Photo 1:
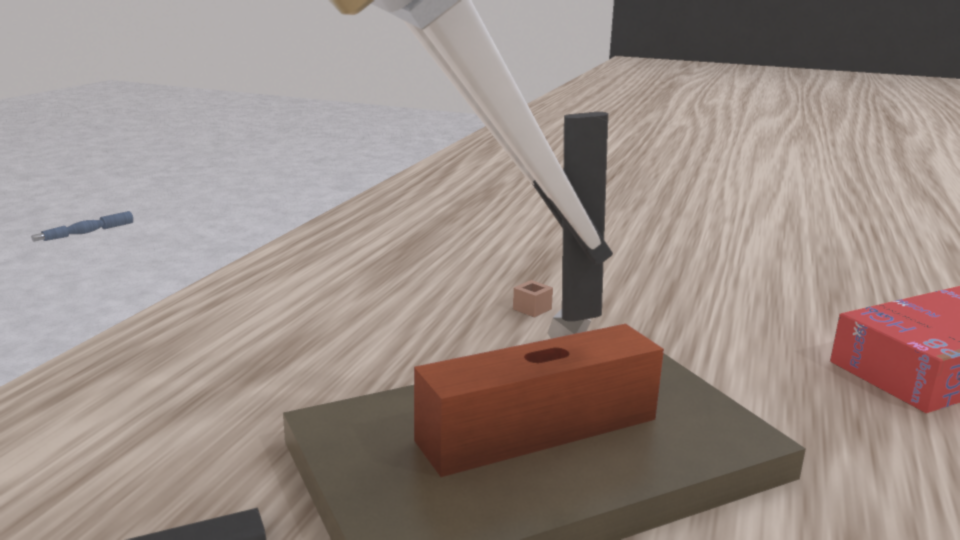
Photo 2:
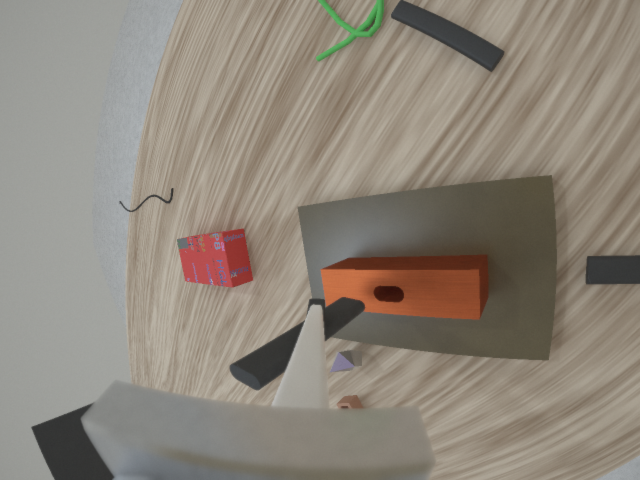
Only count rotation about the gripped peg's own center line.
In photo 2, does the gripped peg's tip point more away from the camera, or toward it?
Away
